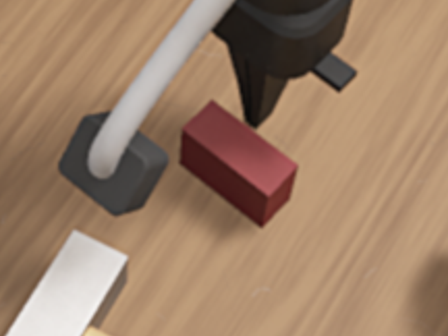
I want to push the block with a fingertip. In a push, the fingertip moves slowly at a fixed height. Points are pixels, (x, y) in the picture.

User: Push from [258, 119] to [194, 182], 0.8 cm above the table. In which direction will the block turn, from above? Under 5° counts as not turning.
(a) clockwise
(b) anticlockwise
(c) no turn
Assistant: b
